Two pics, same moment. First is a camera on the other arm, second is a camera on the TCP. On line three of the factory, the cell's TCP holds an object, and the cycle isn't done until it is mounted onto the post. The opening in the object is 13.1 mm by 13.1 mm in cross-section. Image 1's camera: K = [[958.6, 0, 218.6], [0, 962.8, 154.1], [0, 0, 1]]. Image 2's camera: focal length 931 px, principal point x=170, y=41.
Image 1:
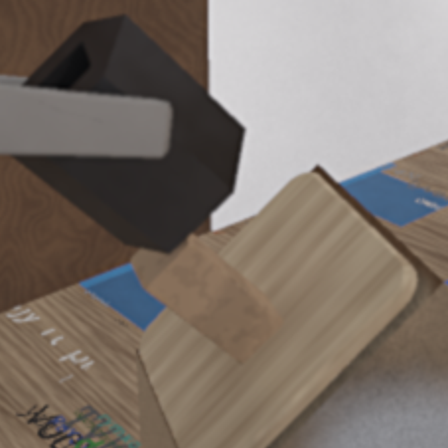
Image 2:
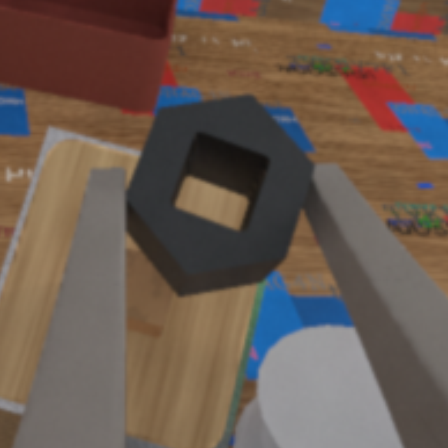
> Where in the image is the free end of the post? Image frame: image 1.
x=158, y=252

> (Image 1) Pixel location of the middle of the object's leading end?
x=186, y=188

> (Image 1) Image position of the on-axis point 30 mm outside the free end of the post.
x=46, y=162

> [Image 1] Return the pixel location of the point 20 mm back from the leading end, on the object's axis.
x=109, y=122

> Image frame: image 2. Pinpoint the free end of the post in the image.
x=141, y=286

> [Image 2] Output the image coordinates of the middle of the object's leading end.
x=206, y=218

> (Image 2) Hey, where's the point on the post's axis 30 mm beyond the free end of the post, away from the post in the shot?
x=143, y=263

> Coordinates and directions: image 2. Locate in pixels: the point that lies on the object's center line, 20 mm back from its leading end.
x=215, y=196

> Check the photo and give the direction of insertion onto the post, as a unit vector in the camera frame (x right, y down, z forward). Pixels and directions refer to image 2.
[-0.03, 0.37, 0.93]

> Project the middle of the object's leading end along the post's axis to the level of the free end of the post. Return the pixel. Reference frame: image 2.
x=203, y=228

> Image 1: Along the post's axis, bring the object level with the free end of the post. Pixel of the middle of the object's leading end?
x=222, y=219

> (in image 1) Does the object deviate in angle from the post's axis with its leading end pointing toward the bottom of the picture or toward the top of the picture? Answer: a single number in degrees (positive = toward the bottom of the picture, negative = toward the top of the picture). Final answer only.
0

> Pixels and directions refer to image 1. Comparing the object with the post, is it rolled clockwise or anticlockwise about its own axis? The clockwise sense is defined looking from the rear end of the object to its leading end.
Clockwise

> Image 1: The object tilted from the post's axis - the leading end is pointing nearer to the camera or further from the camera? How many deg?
0°

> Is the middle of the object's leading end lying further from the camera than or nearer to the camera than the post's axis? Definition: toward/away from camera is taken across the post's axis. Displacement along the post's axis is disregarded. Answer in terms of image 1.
Nearer

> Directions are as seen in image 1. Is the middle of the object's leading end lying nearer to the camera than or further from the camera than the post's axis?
Nearer
